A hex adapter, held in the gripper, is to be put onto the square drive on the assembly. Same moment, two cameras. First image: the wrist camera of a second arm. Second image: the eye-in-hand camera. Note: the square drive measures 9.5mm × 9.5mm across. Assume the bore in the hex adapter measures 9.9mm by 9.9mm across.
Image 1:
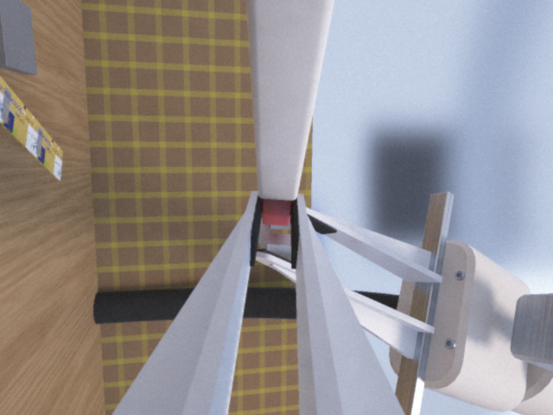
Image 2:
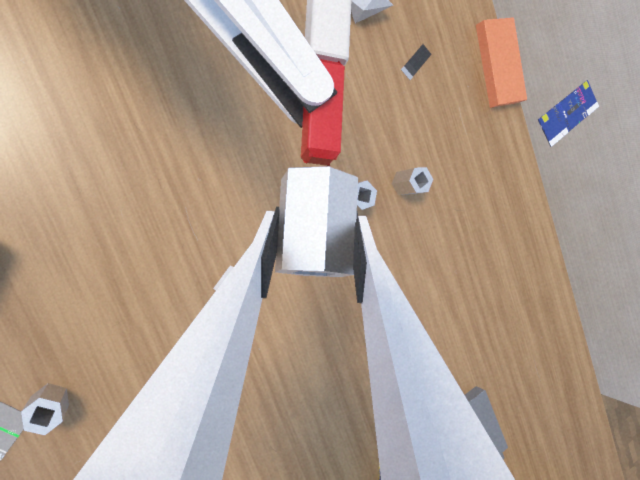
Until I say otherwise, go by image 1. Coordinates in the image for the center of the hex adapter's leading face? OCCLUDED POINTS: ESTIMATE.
(283, 221)
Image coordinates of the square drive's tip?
(276, 214)
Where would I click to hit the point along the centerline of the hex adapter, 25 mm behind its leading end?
(280, 239)
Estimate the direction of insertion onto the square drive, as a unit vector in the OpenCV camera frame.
[0.02, -0.34, -0.94]
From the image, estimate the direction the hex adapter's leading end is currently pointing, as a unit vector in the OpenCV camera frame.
[0.02, -0.35, -0.94]
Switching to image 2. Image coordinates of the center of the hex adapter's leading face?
(318, 177)
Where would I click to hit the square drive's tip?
(319, 161)
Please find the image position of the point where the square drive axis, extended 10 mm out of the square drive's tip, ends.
(317, 196)
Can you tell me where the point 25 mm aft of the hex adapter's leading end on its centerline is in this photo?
(313, 269)
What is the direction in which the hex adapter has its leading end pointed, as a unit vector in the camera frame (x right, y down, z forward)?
[0.05, -0.99, 0.15]
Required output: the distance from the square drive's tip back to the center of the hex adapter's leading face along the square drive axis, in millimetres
5.5 mm
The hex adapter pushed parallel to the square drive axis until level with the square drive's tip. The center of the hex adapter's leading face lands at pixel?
(319, 158)
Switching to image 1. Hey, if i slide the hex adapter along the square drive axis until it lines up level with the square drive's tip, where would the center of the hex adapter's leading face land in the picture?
(283, 216)
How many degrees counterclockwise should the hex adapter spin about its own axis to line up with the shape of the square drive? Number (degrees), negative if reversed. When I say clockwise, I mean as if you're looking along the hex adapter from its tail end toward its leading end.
0
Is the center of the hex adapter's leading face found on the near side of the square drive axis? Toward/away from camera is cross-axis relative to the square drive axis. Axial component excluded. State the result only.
Yes
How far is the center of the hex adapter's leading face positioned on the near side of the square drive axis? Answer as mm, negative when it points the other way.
0.6
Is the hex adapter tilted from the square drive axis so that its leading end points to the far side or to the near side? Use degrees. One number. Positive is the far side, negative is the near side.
0
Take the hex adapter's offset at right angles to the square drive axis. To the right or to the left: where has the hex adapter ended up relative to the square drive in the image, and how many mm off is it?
To the right, 2.7 mm
